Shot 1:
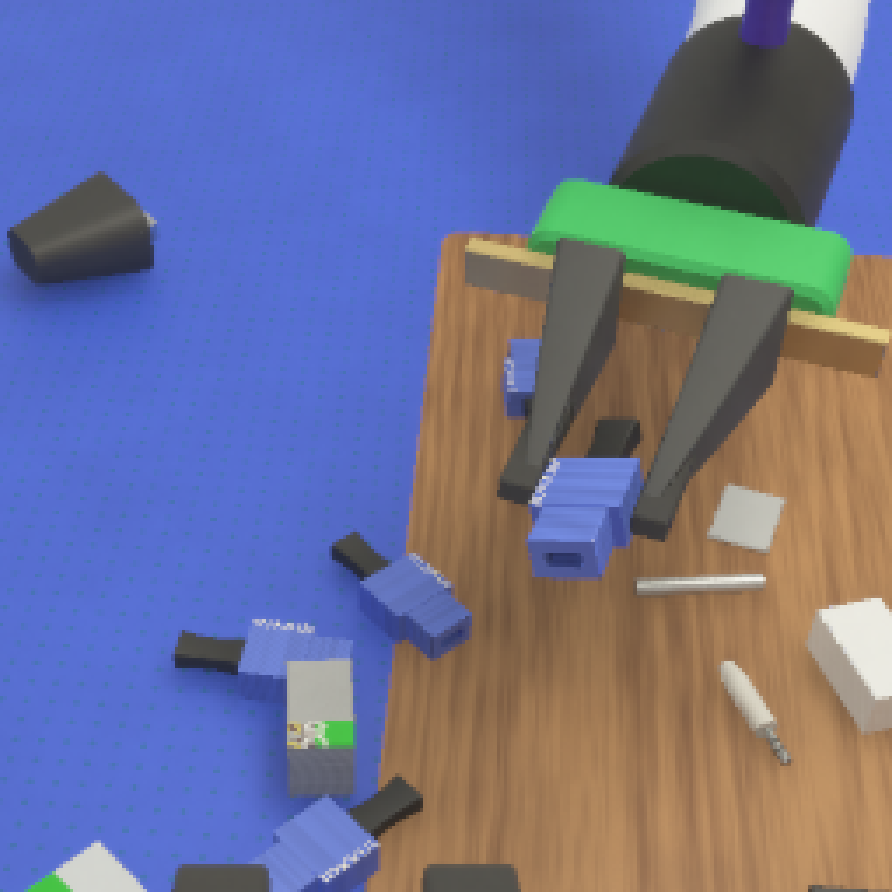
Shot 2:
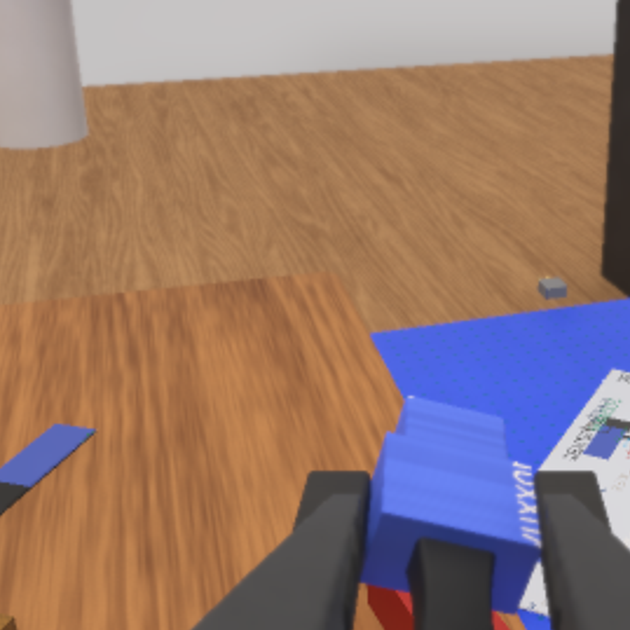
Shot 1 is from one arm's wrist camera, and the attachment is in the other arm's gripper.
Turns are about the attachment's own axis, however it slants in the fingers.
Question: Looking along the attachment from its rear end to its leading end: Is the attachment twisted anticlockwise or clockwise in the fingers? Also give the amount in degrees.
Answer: Clockwise, 16°

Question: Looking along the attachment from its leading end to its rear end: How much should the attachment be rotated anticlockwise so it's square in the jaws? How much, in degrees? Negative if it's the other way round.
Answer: -16

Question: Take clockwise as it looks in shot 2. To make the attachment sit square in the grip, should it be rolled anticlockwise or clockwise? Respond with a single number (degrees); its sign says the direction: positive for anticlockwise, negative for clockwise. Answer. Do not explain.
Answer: 16

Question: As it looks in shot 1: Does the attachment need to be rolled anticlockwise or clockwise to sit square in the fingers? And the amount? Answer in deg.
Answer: Clockwise, 16°
